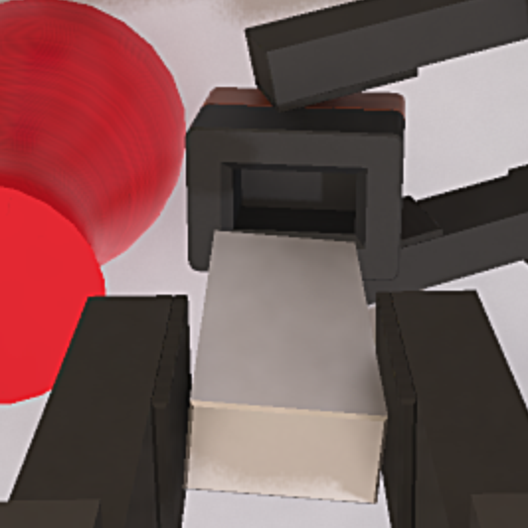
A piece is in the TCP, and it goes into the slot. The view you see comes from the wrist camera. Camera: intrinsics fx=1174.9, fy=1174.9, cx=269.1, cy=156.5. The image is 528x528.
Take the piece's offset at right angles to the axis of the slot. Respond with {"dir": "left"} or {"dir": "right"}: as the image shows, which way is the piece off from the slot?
{"dir": "right"}
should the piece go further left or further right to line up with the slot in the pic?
further left
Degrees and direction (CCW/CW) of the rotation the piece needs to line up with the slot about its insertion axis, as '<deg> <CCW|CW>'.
5 CCW
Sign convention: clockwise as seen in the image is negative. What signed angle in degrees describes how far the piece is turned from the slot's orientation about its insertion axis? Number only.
-5
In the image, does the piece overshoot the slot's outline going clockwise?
Yes.
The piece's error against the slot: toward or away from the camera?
Toward
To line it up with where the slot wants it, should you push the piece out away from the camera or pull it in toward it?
Push out
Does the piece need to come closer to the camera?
No.
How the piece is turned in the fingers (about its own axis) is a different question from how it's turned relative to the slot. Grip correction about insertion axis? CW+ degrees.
-6°
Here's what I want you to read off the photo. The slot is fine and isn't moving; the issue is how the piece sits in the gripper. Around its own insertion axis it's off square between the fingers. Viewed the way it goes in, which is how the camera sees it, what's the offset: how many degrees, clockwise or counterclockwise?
6 degrees clockwise
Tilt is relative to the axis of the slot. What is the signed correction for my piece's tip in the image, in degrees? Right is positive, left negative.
6°
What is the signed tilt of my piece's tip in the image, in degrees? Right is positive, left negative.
-6°
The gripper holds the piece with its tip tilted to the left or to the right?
The tip is tilted to the left.
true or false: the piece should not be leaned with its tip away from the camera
true
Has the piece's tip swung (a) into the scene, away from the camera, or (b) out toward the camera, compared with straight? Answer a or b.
a
